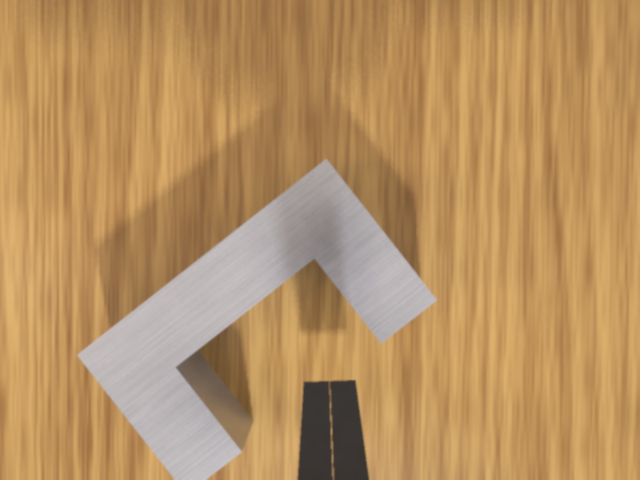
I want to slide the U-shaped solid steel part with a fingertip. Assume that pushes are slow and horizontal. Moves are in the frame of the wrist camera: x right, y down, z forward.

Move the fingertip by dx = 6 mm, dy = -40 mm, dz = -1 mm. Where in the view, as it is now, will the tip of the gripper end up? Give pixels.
(353, 253)

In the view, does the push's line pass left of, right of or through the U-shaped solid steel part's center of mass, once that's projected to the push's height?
Right of it

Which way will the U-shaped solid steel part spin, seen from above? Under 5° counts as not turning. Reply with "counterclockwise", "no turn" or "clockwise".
counterclockwise

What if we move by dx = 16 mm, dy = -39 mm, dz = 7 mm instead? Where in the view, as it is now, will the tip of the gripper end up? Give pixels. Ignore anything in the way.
(383, 257)

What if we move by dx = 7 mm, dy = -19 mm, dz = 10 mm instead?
(353, 321)
